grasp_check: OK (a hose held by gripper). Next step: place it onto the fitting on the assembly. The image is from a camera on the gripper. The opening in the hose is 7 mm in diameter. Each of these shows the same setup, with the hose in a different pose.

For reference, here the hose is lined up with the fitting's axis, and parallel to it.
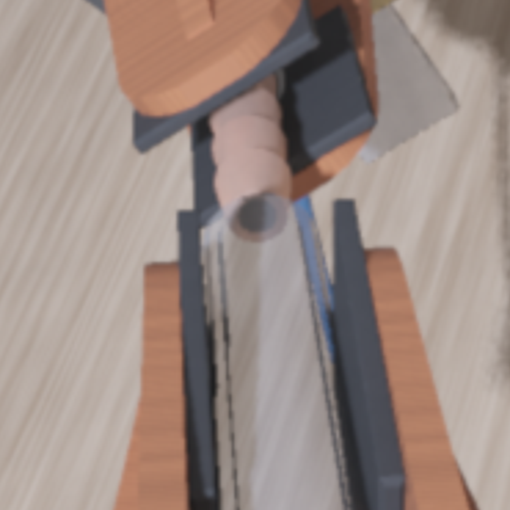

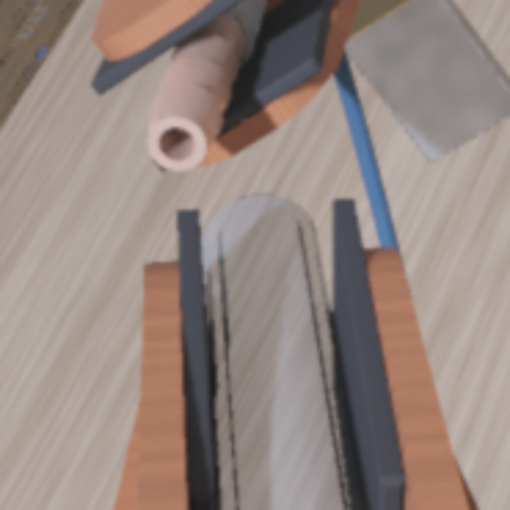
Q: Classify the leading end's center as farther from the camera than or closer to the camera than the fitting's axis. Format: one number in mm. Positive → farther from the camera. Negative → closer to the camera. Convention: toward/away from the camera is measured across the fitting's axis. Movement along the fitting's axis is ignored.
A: 1.1

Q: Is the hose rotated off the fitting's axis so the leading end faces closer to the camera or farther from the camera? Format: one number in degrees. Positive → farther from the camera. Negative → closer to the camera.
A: -1

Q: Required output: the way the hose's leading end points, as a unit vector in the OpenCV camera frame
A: [-0.05, -0.43, 0.90]

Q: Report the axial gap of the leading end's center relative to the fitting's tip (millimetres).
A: 10.2 mm

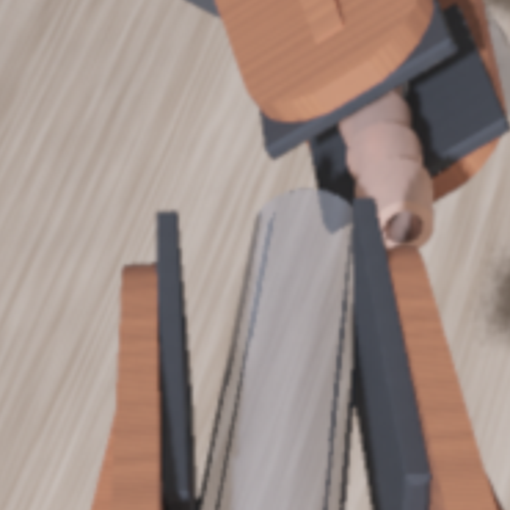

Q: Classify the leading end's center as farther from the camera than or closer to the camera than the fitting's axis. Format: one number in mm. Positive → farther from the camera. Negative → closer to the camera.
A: -2.4

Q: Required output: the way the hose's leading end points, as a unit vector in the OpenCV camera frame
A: [0.12, -0.46, 0.88]

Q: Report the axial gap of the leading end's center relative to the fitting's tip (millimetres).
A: 1.7 mm
